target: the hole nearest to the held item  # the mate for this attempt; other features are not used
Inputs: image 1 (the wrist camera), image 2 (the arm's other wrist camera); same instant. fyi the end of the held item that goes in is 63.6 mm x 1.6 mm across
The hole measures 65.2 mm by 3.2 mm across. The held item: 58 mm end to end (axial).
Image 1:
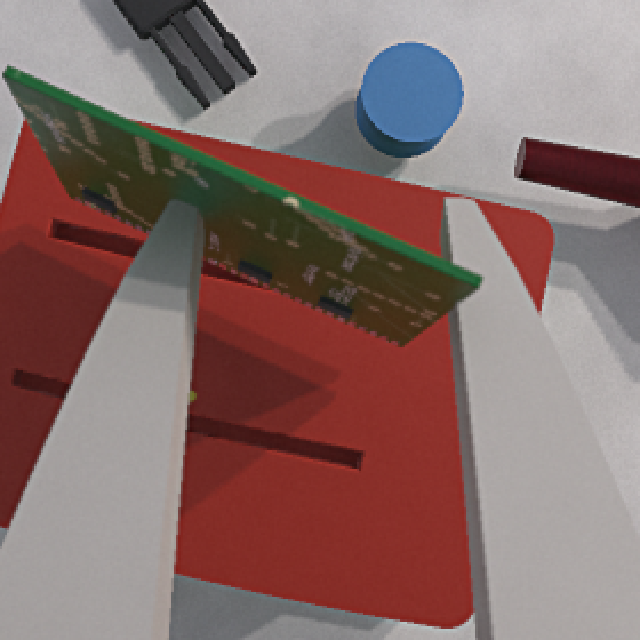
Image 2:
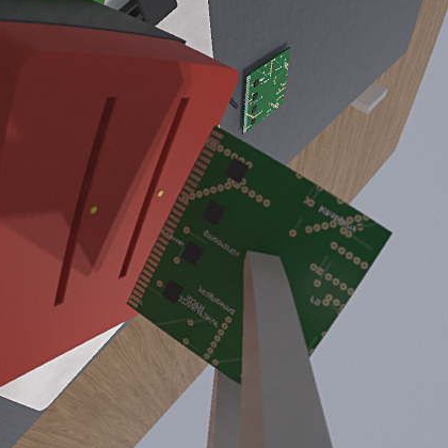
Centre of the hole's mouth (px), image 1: (219, 269)
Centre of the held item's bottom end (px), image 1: (234, 269)
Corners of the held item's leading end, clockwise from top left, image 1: (79, 192), (399, 337), (395, 345), (75, 200)
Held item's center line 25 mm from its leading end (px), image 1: (235, 236)
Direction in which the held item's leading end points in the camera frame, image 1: [-0.09, 0.30, 0.95]
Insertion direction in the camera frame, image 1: [-0.05, 0.19, 0.98]
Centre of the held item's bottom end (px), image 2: (167, 219)
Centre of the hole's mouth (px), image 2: (149, 195)
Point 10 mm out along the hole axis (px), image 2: (172, 212)
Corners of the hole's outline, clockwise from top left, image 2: (182, 97), (189, 98), (125, 275), (118, 278)
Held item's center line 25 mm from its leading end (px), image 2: (234, 264)
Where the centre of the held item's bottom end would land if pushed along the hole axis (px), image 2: (146, 204)
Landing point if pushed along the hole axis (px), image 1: (236, 273)

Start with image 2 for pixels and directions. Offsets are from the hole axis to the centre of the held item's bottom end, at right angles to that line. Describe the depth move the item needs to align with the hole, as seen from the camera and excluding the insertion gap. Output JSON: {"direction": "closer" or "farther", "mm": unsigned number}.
{"direction": "closer", "mm": 1.7}

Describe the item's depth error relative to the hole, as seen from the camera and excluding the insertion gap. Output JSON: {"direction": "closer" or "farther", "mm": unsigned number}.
{"direction": "farther", "mm": 1.7}

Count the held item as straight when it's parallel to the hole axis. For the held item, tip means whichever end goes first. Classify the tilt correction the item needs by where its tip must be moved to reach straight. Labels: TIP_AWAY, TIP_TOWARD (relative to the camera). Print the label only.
TIP_AWAY

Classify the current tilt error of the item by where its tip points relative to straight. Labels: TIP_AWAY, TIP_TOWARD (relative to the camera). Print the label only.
TIP_TOWARD

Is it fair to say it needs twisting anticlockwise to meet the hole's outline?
Yes

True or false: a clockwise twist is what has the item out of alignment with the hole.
True

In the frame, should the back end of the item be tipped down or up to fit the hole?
down

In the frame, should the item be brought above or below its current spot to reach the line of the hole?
Above

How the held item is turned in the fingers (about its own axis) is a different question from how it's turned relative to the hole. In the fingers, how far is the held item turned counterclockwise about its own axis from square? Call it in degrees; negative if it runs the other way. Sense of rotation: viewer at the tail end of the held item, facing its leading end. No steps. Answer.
-23

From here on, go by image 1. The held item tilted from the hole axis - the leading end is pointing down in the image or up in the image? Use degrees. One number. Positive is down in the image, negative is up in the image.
+6

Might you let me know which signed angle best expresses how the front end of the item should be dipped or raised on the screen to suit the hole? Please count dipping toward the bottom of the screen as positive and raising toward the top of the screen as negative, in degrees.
-6°

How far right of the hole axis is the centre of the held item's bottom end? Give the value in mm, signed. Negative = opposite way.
+3.1

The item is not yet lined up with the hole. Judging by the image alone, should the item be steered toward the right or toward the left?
Toward the left
